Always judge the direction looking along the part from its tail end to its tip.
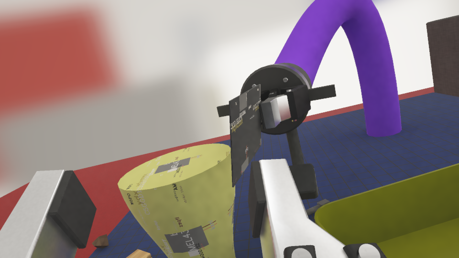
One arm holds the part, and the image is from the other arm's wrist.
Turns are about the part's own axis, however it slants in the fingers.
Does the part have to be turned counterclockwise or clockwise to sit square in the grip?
Clockwise
